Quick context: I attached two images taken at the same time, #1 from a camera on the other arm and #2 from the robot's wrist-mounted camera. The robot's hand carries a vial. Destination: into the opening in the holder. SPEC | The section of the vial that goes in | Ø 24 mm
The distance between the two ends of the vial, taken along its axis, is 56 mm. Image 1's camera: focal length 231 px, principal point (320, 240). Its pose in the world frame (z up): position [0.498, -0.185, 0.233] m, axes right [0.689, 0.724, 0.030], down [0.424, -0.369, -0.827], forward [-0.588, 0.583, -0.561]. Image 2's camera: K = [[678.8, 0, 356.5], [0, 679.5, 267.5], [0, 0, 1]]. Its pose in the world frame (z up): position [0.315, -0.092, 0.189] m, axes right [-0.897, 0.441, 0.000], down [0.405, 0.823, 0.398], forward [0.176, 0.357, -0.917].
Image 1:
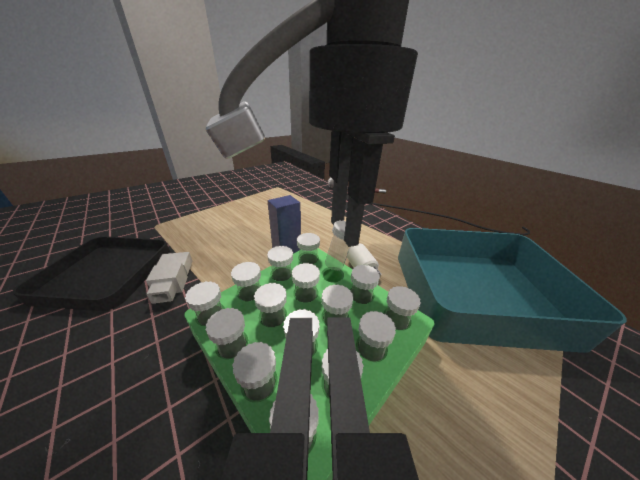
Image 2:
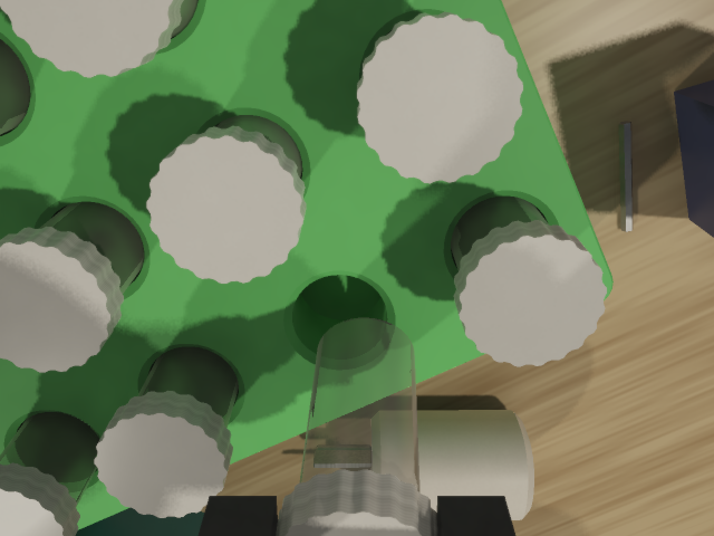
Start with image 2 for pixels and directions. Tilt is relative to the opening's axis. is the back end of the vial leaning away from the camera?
yes
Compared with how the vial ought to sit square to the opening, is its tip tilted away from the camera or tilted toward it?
Toward it
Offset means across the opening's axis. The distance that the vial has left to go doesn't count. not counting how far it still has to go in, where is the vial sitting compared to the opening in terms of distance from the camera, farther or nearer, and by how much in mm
farther, 3 mm
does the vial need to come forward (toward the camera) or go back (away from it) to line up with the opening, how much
forward, 3 mm
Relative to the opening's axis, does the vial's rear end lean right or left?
left
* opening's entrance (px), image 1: (332, 274)
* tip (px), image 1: (333, 264)
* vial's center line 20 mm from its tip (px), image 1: (338, 252)
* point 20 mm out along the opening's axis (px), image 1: (333, 262)
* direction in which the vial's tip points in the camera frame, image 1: [-0.23, 0.82, 0.53]
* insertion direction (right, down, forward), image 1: [-0.03, 0.83, 0.56]
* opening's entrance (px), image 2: (339, 322)
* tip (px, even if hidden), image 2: (365, 353)
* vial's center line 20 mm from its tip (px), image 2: (363, 413)
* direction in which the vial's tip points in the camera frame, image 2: [0.04, -0.57, 0.82]
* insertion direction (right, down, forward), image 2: [0.00, -0.40, 0.92]
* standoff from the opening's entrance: 10 mm
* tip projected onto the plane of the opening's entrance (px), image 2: (365, 333)
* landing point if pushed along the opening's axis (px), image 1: (333, 270)
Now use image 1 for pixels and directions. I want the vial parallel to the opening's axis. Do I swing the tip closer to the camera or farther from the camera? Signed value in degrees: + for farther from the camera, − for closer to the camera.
+2
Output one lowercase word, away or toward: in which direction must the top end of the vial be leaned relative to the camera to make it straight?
toward
